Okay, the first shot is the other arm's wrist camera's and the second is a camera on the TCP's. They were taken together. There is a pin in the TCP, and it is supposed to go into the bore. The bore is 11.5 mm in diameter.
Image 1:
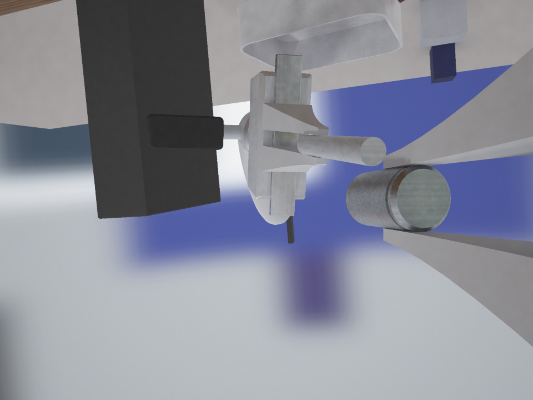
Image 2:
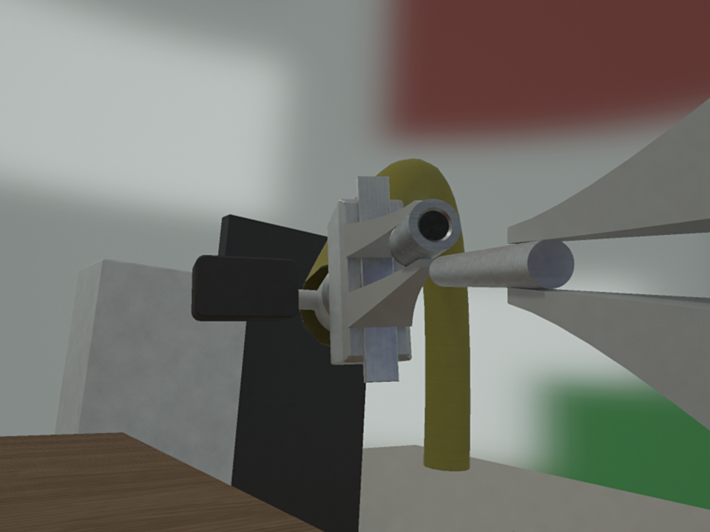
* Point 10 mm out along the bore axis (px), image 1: (359, 198)
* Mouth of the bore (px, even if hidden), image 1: (370, 198)
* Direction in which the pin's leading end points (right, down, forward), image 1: [0.24, 0.17, -0.96]
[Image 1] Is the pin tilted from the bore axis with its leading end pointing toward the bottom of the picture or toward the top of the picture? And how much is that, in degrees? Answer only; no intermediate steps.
Down, 9.8°
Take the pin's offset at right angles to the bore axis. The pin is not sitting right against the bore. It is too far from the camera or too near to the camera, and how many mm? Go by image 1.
Too far from the camera, by 4.0 mm.
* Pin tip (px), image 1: (373, 151)
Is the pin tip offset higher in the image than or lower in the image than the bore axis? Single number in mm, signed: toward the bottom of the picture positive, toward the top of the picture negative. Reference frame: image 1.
-17.3
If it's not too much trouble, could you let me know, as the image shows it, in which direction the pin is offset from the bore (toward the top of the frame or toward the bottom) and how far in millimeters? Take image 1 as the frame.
Toward the top of the frame, 17.3 mm
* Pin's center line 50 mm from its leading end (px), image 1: (323, 146)
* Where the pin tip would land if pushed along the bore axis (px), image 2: (442, 272)
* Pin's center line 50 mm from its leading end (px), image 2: (502, 267)
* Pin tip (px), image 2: (444, 271)
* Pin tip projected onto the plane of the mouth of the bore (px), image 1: (375, 151)
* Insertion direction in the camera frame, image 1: [0.21, 0.00, -0.98]
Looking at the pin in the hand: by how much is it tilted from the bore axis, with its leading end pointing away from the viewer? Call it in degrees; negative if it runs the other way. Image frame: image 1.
0.5
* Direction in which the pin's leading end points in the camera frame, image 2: [-0.14, 0.03, 0.99]
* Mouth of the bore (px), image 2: (435, 224)
